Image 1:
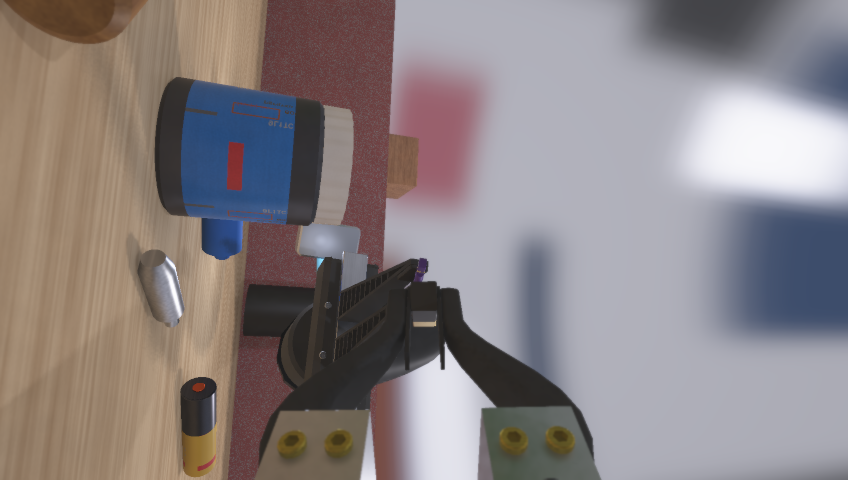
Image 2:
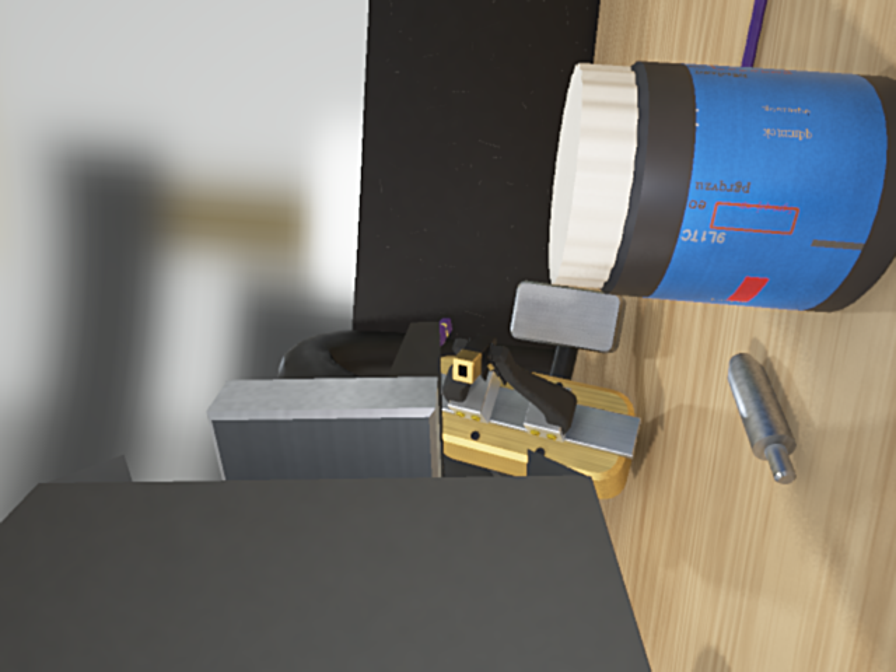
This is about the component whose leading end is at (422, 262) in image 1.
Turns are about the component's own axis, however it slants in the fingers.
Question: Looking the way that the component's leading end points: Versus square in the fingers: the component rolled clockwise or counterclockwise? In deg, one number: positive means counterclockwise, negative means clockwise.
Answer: +8
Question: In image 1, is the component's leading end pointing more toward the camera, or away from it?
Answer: Toward
